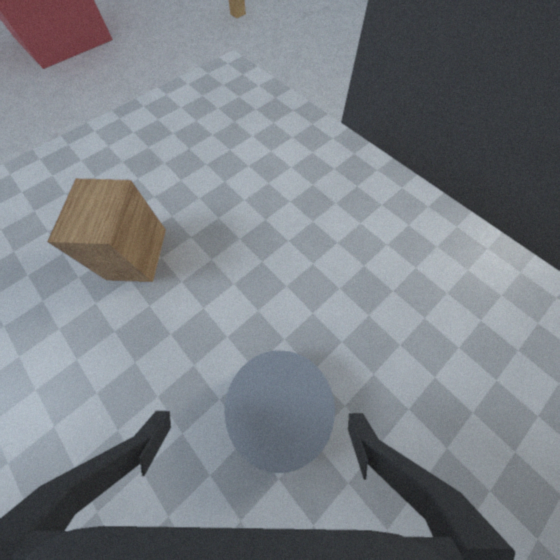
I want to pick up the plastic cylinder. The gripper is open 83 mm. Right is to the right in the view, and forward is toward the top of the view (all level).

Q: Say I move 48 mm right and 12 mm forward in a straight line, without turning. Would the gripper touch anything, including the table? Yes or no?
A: No
